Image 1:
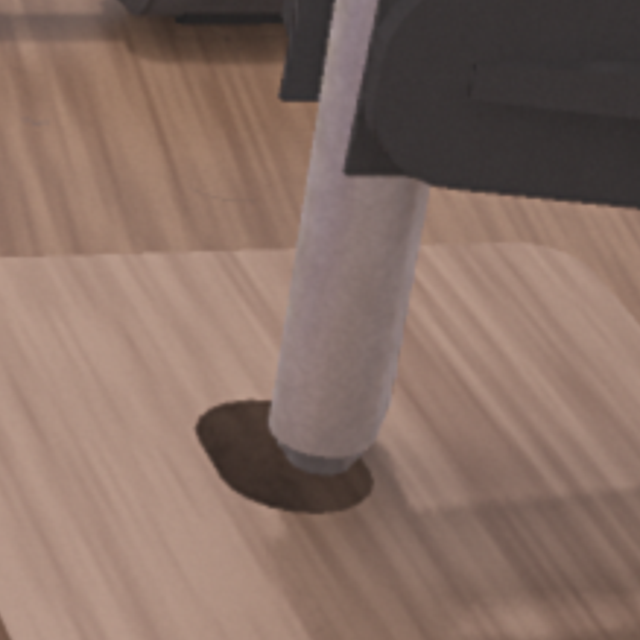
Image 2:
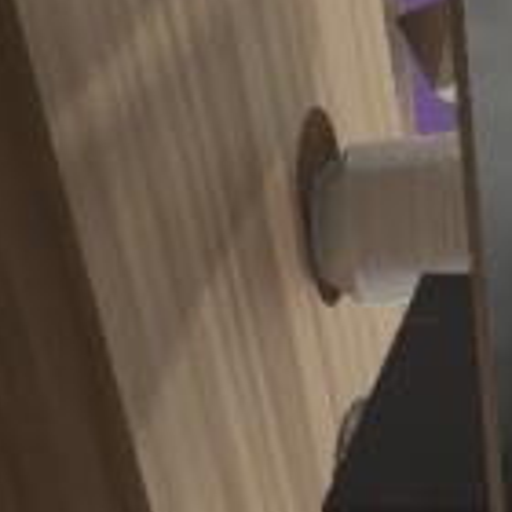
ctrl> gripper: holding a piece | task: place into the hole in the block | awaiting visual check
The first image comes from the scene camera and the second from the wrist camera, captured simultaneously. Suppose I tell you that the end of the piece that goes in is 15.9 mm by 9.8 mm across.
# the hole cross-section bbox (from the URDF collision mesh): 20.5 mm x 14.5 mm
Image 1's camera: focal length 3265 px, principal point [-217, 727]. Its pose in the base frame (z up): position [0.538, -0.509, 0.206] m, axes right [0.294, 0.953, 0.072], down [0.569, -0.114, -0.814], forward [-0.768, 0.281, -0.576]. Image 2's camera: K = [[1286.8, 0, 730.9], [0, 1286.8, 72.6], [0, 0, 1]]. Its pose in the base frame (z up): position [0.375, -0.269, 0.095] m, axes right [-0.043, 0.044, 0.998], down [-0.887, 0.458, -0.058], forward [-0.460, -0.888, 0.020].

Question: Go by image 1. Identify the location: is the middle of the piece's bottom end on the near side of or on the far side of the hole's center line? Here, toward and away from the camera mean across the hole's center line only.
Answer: Far side
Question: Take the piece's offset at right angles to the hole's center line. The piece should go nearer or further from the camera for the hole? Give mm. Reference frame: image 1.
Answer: Nearer, 2.1 mm.
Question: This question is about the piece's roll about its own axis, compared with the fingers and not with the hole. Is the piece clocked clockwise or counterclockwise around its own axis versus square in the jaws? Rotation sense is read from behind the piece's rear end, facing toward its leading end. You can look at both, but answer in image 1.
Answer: Clockwise
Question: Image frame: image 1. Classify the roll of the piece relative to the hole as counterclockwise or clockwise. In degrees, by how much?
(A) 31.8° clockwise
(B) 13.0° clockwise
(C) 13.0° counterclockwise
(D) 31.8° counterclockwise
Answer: A
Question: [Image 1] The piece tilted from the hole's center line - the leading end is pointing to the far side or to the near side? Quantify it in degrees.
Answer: Far side, 3.6°
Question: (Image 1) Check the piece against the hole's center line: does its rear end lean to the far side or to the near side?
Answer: Near side
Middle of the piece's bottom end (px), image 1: [324, 446]
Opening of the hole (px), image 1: [283, 455]
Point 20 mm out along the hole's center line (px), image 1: [319, 260]
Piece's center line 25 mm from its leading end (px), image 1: [365, 207]
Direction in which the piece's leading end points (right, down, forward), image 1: [-0.04, 0.78, 0.62]
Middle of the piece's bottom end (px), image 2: [320, 229]
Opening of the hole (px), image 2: [325, 206]
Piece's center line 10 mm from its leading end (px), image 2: [424, 216]
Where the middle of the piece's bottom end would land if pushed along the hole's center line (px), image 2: [315, 229]
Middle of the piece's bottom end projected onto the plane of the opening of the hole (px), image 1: [323, 450]
